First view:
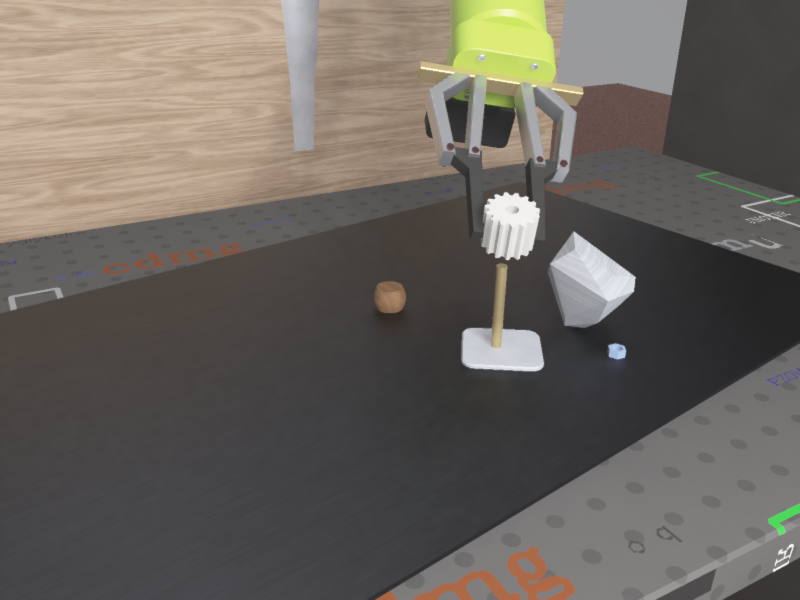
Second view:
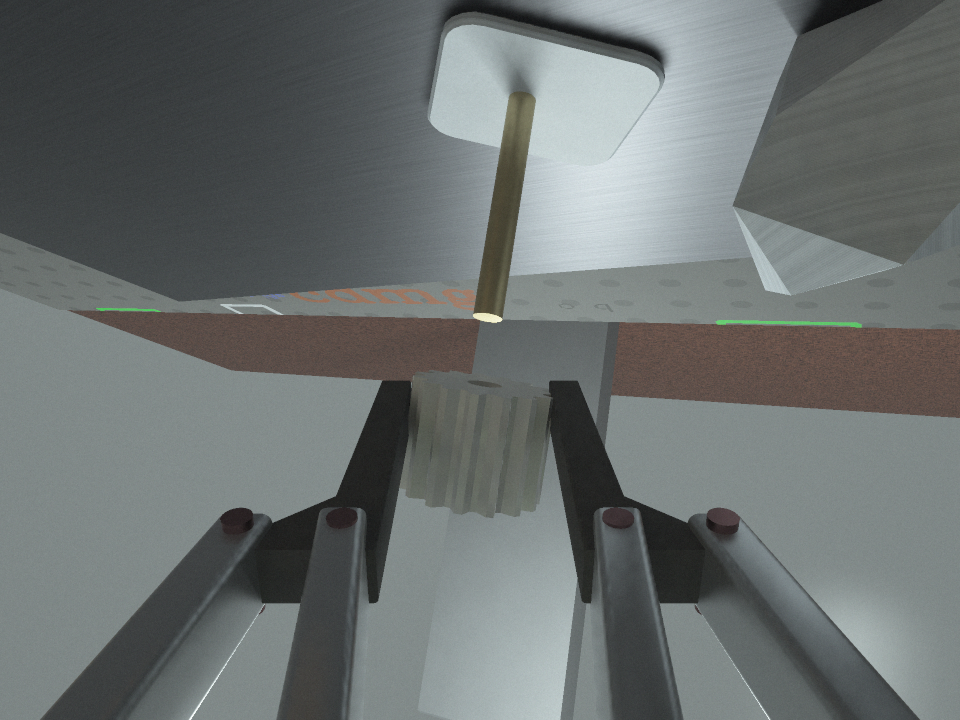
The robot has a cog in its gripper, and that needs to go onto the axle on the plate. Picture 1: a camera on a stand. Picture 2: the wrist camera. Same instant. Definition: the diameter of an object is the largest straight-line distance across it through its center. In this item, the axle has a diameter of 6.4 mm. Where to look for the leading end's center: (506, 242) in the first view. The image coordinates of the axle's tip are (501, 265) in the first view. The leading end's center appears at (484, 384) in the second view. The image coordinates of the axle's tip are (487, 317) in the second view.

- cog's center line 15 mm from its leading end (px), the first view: (510, 221)
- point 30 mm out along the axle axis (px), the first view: (505, 216)
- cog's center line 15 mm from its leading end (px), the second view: (474, 453)
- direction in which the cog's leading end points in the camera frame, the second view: [0.14, -0.98, -0.12]
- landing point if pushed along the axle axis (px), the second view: (495, 318)
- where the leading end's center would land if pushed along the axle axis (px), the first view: (504, 265)

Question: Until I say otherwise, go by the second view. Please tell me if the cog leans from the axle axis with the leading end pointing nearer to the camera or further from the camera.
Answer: nearer

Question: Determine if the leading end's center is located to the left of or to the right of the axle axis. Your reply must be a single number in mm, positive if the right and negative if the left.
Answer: 1.6

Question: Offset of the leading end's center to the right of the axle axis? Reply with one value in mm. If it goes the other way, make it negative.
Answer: 1.6
